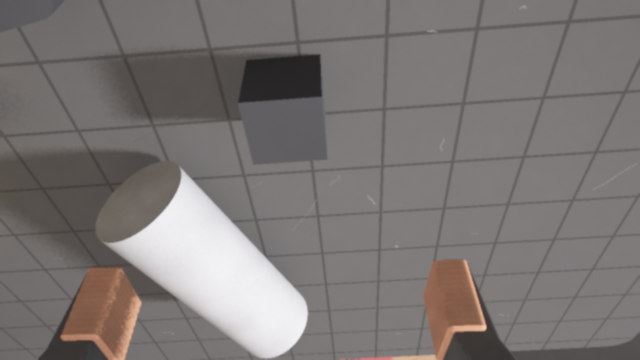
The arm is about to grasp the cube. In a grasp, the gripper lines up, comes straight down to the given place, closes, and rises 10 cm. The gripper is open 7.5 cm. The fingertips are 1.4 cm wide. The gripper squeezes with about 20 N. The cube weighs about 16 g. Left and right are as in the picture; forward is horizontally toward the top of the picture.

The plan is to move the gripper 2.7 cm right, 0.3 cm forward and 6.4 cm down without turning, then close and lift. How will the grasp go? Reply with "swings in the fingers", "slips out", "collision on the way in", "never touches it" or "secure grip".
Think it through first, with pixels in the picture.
Open fingertips: (258, 120) and (470, 116)
Their height above the table: 1.5 cm
Way in: a finger hits the cube at (252, 158).
Answer: collision on the way in

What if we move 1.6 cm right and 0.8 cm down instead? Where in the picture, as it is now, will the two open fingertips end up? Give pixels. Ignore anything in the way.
(200, 259) and (480, 252)

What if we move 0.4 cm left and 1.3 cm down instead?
(130, 243) and (402, 237)

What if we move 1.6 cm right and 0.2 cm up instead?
(194, 289) and (491, 283)

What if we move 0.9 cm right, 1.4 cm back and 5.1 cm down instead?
(208, 183) and (418, 178)

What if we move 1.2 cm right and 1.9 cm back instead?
(193, 320) and (456, 314)

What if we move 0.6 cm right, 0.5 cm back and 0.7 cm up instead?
(156, 318) and (453, 311)

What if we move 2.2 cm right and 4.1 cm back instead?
(239, 354) and (473, 349)
